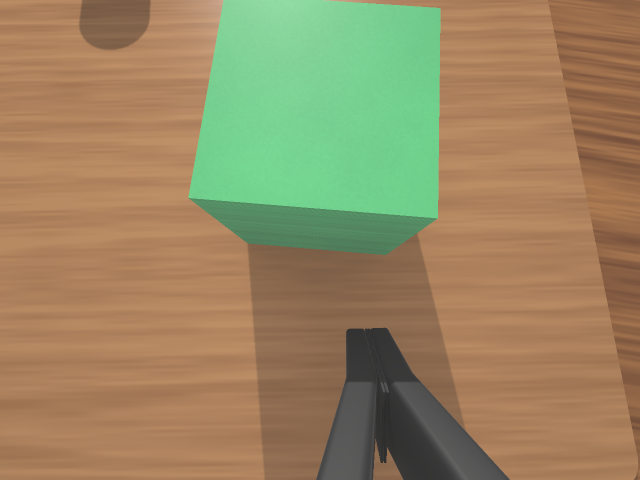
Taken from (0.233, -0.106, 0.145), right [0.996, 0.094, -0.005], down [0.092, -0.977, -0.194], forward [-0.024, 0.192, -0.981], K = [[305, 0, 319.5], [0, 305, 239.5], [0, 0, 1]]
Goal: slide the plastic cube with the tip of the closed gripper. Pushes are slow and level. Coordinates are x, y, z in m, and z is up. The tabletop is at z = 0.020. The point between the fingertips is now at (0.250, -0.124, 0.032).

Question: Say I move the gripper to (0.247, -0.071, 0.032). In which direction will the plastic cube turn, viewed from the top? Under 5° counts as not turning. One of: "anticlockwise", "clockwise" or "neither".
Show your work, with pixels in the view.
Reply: The push goes from (366, 357) to (367, 211).
In the view, it goes mostly up.
The center of mass is at (322, 152). Projected to the push's height, it's at (322, 172).
The push's line passes right of the center of mass.
Pushing up, right of the center of mass, turns it counterclockwise.
Answer: anticlockwise

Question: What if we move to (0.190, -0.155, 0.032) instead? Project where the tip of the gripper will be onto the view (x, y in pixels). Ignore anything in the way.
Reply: (182, 434)
